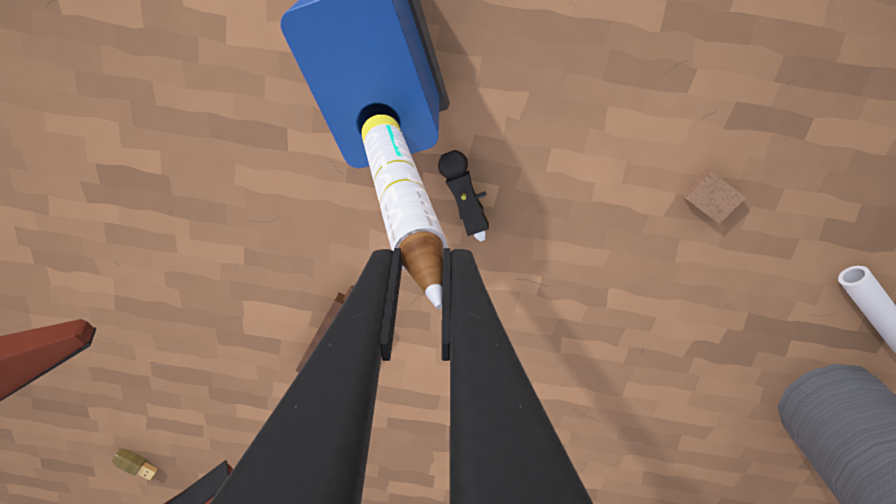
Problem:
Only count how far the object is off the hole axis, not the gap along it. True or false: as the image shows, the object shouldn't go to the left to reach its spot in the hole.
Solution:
False

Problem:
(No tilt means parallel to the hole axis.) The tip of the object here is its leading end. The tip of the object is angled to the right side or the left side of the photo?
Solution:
It is angled to the left side.

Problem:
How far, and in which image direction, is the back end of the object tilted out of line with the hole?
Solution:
13.1° to the right

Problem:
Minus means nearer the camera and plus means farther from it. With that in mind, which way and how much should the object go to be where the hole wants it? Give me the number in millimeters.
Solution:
-1 mm

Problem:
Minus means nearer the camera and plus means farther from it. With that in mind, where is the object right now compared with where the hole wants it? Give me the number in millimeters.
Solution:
+1 mm

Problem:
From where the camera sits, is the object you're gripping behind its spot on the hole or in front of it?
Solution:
Behind
